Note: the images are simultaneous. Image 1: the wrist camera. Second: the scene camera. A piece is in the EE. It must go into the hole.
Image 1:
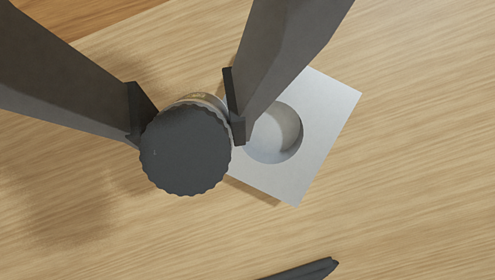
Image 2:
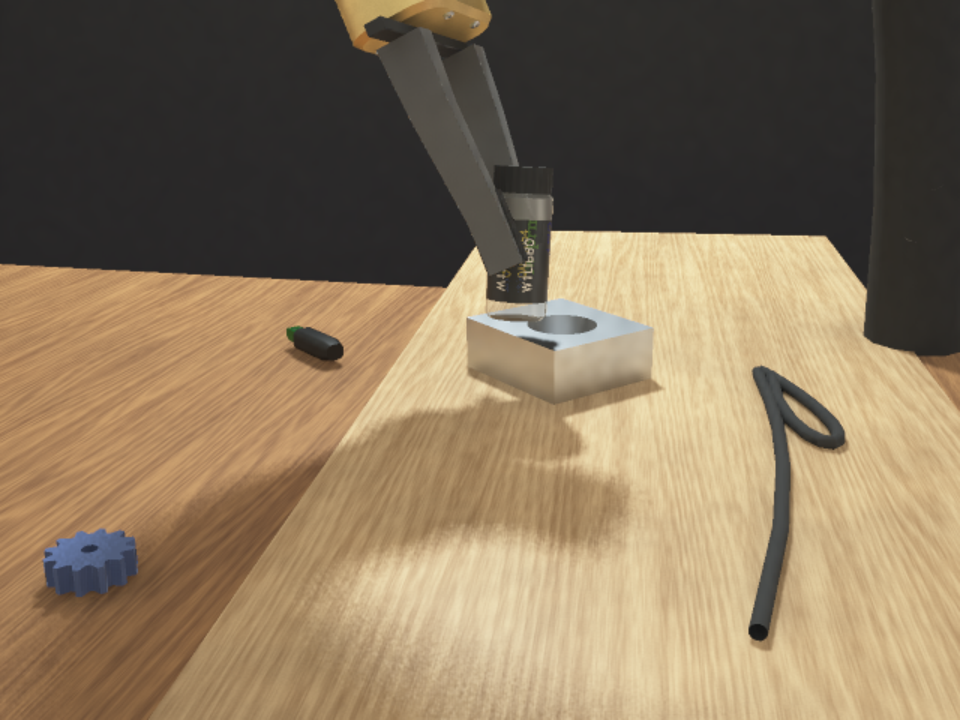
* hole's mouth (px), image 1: x=270, y=132
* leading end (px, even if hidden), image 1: x=201, y=119
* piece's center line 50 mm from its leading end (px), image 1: x=192, y=139
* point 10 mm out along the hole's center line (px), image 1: x=270, y=136
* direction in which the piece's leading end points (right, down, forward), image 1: [-0.07, -0.20, 0.98]
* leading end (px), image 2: x=515, y=317
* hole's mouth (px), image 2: x=562, y=324
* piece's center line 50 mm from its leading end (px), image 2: x=521, y=213
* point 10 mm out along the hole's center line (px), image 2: x=562, y=305
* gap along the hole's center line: 11.5 mm
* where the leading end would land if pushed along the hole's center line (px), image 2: x=515, y=340
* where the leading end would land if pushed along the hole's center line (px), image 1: x=205, y=116
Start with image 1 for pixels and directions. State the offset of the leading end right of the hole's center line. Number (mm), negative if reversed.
-35.6
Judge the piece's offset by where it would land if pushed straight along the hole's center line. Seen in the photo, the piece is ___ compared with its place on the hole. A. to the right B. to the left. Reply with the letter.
B
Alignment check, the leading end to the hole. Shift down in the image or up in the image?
down
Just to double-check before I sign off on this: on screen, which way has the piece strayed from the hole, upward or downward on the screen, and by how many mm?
Upward, 8.5 mm
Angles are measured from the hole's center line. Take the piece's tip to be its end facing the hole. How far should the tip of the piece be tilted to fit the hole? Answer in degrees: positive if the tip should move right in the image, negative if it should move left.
+8°
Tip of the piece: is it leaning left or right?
Left.
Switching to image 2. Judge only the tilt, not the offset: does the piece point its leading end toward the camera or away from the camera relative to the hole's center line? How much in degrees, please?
toward, 8 degrees
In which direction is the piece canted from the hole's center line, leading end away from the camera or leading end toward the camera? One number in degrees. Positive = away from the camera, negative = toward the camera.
-8
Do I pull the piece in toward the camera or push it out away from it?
Push it out away from the camera, 28.4 mm.
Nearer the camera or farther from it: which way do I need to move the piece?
Farther from it.
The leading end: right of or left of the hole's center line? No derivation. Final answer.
left
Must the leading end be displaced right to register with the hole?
yes
